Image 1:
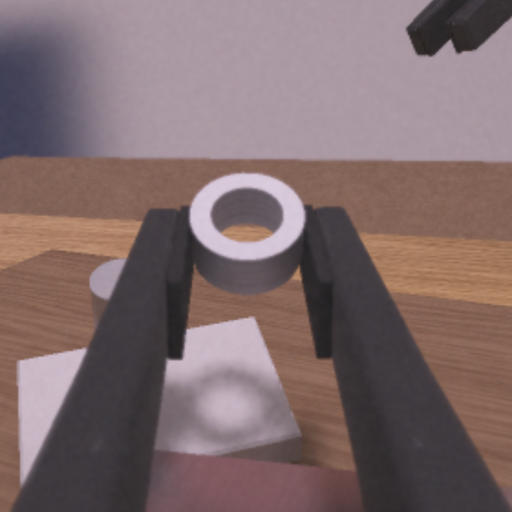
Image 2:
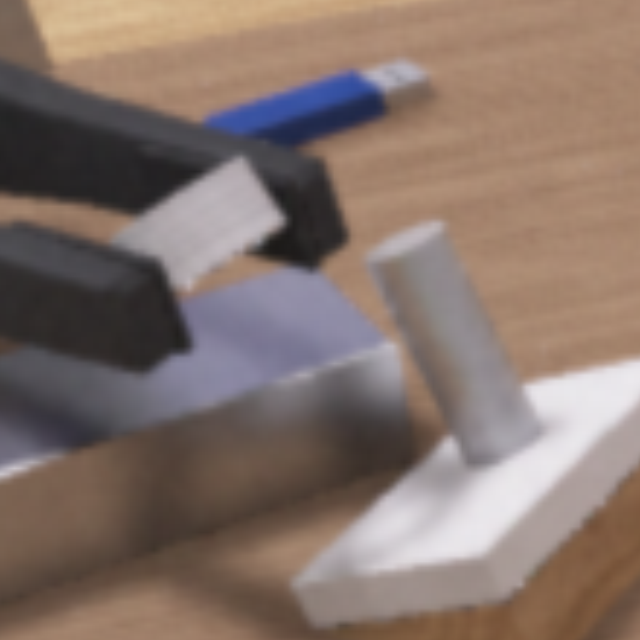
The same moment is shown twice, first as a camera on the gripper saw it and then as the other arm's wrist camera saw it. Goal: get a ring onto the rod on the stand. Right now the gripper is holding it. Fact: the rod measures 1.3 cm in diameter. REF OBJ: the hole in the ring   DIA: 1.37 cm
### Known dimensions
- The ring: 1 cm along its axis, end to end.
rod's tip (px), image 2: [403, 241]
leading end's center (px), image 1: [246, 250]
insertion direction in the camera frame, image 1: [0.00, 0.89, 0.46]
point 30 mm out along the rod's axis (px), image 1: [110, 153]
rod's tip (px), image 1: [121, 278]
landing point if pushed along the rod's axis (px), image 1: [246, 291]

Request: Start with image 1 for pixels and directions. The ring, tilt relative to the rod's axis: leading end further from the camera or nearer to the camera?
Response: further
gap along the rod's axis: 10 mm

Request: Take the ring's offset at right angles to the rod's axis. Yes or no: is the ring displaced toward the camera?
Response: Yes
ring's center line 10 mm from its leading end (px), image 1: [247, 215]
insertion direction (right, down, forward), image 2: [0.39, 0.84, 0.38]
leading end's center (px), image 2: [220, 264]
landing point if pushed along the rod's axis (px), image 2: [255, 329]

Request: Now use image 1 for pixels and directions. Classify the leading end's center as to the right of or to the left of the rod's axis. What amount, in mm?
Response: 25 mm right

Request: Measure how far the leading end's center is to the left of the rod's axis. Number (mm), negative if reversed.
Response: -25
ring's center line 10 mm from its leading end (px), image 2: [178, 202]
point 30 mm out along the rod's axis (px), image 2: [306, 50]
